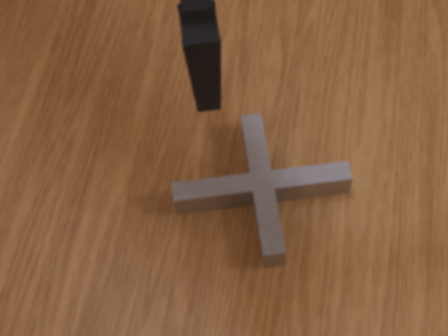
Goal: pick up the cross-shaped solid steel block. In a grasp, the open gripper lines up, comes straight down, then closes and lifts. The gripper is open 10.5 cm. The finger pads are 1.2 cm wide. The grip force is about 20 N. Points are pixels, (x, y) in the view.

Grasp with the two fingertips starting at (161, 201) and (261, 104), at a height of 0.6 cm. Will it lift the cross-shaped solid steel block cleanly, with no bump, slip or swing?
No.
